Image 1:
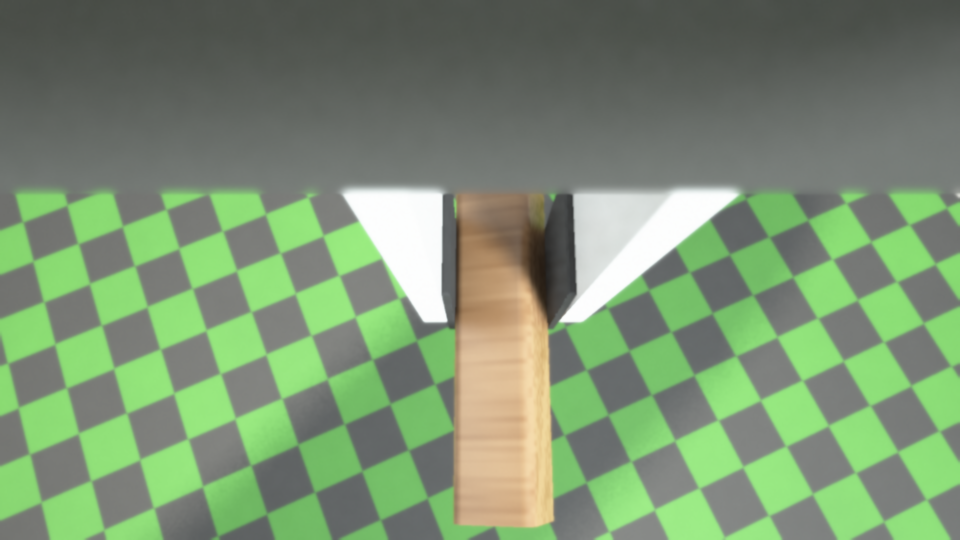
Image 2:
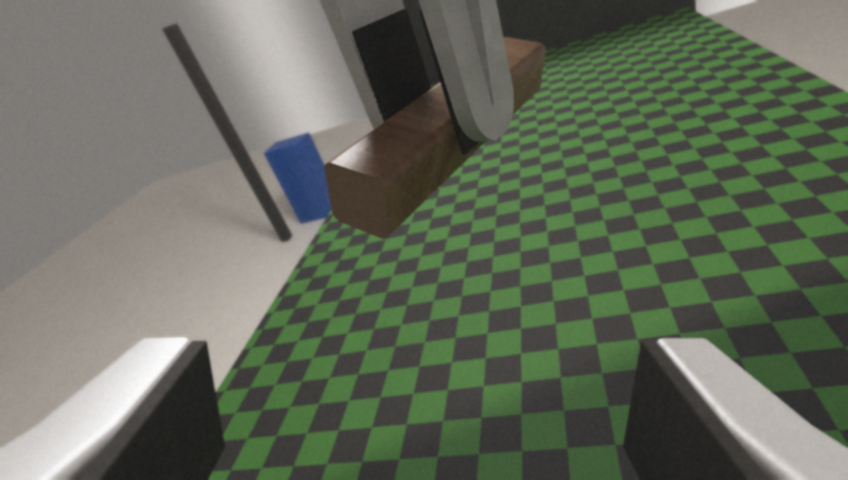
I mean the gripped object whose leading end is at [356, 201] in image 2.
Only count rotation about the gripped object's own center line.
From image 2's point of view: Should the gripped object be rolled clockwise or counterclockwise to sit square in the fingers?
Counterclockwise
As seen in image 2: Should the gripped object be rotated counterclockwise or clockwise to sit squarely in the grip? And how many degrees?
Counterclockwise, 20.6°
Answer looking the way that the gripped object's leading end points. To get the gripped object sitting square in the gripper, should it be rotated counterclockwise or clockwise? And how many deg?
Clockwise, 20.6°
